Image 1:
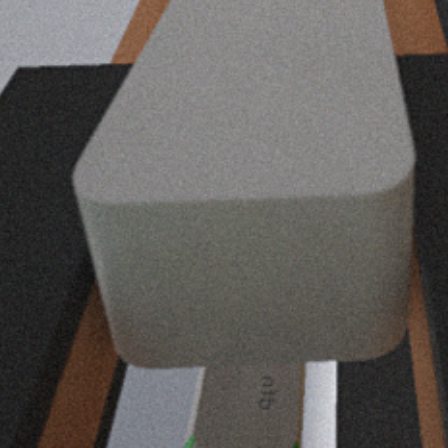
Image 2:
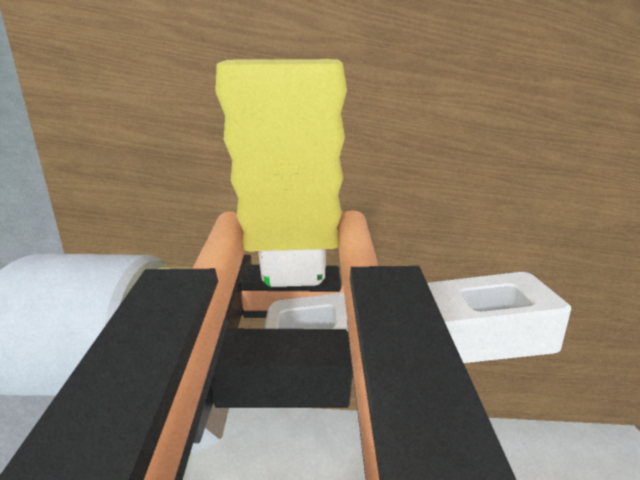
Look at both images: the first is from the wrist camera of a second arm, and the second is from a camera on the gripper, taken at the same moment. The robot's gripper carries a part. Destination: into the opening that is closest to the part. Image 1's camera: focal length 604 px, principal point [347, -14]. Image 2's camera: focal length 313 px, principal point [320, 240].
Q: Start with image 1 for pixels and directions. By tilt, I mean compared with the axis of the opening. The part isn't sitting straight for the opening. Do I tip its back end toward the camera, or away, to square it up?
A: Toward
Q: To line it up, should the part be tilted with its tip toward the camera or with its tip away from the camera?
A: Tilt it 9° with its tip away from the camera.
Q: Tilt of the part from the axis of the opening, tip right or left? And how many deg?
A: 8° right
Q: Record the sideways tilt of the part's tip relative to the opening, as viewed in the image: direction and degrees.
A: Right, 8°
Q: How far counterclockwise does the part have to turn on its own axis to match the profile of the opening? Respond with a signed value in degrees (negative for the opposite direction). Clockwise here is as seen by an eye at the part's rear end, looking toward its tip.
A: -1
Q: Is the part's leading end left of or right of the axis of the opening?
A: Left
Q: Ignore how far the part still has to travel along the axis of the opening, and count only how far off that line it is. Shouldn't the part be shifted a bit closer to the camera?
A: No
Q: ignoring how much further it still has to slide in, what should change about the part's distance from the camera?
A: make it farther
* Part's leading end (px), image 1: [254, 365]
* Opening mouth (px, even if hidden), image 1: [257, 227]
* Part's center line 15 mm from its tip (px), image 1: [248, 408]
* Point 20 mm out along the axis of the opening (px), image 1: [266, 314]
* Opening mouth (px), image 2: [306, 318]
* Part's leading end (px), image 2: [294, 274]
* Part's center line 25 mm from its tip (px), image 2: [291, 232]
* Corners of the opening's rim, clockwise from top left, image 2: [280, 310], [333, 304], [335, 327], [277, 333]
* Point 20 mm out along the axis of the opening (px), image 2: [301, 288]
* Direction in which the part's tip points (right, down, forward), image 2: [0.00, 0.83, 0.56]
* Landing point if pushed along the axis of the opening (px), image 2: [303, 322]
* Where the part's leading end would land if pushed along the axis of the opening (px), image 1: [238, 236]
